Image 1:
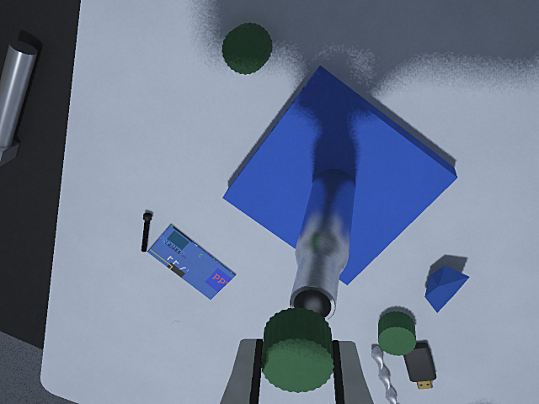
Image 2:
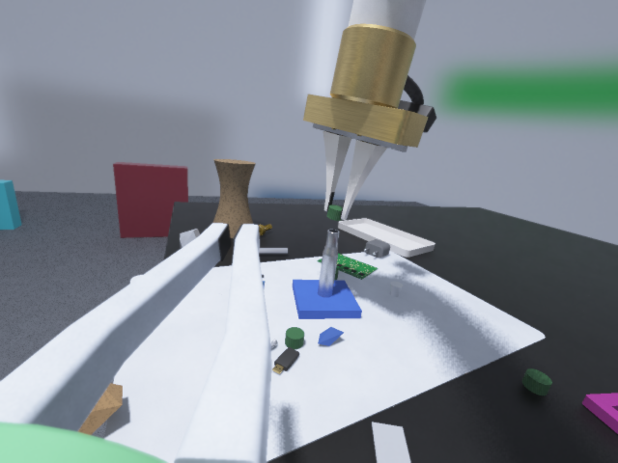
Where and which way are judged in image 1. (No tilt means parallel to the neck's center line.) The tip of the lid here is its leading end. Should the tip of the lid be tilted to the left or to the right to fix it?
The tip should be tilted to the right.
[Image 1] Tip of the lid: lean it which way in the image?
Right
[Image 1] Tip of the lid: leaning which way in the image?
Left
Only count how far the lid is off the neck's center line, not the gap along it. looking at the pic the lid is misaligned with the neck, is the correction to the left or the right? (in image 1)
to the right
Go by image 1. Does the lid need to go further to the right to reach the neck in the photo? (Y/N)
Y
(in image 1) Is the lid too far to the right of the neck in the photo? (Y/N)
N
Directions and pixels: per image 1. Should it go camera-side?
No.
